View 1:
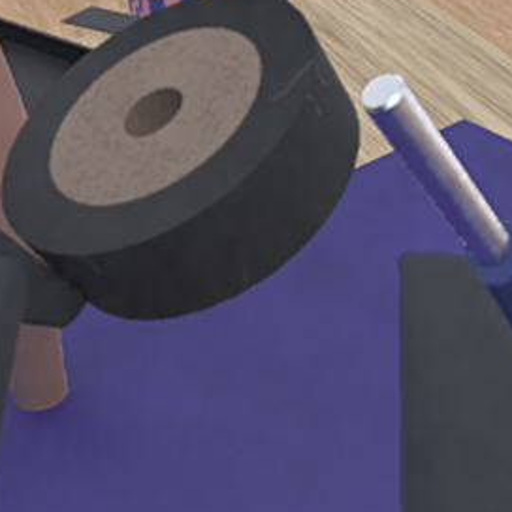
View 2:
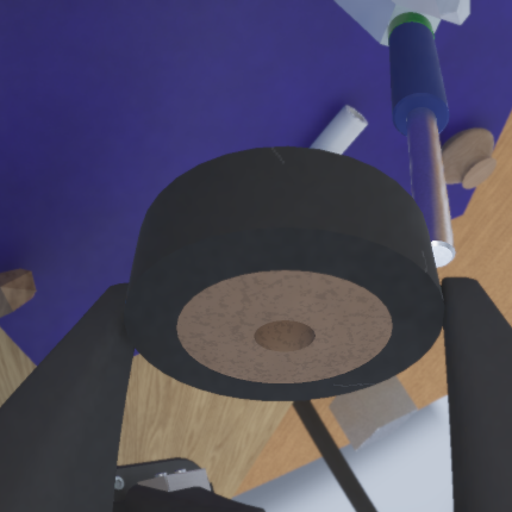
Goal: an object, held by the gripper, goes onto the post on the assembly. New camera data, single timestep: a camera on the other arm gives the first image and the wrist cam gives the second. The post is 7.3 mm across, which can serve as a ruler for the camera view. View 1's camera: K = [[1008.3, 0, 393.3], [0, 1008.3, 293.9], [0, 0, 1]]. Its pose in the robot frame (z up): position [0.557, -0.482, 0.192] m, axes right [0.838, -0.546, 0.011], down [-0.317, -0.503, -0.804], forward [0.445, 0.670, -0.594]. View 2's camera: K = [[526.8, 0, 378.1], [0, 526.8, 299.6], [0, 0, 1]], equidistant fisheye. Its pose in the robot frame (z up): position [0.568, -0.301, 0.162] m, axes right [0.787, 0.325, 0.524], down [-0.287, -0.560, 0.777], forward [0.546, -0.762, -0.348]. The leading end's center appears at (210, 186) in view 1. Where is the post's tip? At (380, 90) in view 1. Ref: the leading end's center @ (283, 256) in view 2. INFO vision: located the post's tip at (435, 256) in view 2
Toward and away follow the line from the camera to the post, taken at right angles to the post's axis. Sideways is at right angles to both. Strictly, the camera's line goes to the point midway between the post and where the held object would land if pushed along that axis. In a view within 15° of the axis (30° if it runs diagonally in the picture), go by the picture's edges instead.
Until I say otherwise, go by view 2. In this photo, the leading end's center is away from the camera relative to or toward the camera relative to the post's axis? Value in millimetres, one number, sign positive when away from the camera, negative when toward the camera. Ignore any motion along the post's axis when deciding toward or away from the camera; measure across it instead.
-9
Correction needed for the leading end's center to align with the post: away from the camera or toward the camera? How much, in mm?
away, 9 mm
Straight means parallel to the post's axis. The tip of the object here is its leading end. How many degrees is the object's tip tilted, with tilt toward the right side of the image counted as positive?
-6°
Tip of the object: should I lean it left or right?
Right.
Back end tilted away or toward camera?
away
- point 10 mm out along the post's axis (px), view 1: (347, 44)
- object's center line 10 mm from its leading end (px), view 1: (172, 137)
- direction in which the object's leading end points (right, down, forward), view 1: [0.37, 0.57, 0.73]
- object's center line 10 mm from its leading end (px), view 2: (284, 308)
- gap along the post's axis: 8 mm
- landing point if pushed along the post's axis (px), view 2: (289, 219)
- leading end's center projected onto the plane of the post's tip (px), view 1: (244, 219)
